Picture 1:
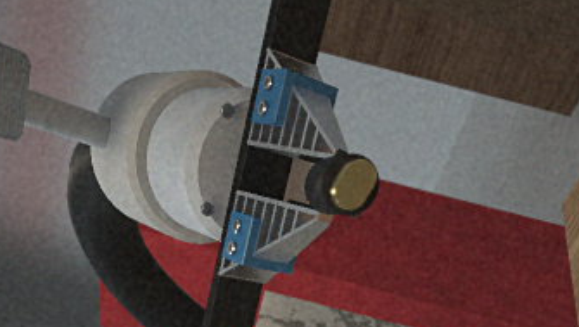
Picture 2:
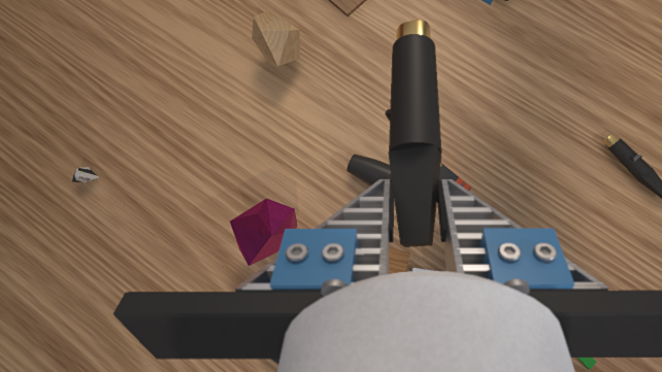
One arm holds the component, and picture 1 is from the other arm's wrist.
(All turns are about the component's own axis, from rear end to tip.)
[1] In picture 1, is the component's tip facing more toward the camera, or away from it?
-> Toward
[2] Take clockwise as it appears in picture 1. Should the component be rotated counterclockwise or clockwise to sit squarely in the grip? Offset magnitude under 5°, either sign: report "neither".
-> Counterclockwise
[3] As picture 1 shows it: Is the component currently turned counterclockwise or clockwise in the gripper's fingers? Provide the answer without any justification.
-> Clockwise
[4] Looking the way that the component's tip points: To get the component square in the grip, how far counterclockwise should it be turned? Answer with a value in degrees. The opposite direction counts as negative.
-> -18
